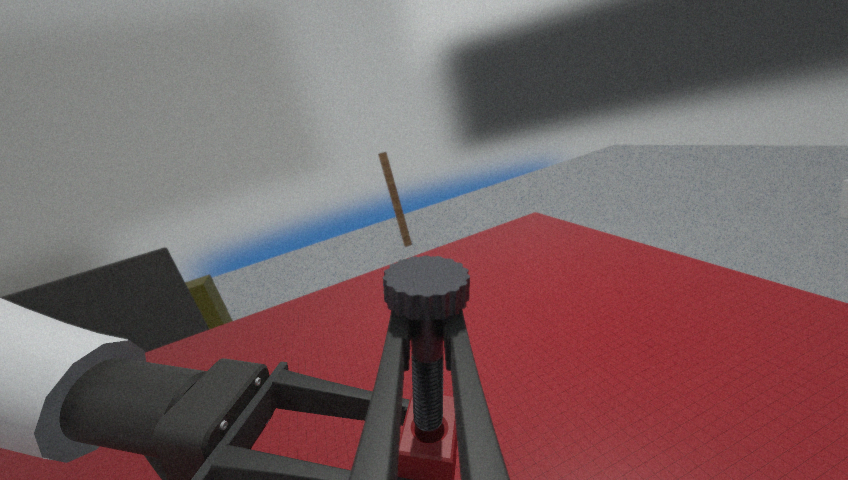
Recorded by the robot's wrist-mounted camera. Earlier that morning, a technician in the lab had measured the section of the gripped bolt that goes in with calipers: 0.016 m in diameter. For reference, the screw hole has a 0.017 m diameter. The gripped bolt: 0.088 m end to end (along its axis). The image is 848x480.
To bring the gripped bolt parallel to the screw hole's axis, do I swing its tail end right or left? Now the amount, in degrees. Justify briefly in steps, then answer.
Tip at [428, 419]
50 mm back along its center line: [427, 343]
If it were straight, that would be at [428, 344]
The difference has a component of 0.9 px left
At about 2.08 px/mm, that's 0.9 / 2.08 = 0.4 mm
Its tail end leans asin(0.4 / 50) = 0° that way
Final answer: 0°
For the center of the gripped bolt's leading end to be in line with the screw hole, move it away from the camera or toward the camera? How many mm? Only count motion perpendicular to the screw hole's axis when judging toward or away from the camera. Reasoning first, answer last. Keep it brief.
Tip at [428, 419], screw hole at [429, 426]
Gap along the axis ≈ 10.3 mm
Pushed straight in, it lands at [428, 433]
Its miss has a component of 6.5 px toward the camera
Scale that way ≈ 1.6 px/mm
Offset = 6.5 / 1.6 = 4.1 mm
Final answer: Away, 4.1 mm
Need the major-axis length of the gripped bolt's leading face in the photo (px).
27 px
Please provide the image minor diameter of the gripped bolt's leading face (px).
23 px
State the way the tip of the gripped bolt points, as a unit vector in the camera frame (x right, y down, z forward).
[0.01, 0.92, 0.38]
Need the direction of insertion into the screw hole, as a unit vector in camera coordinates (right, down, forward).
[0.00, 0.92, 0.40]
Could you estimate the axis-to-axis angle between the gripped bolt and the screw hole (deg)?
1°
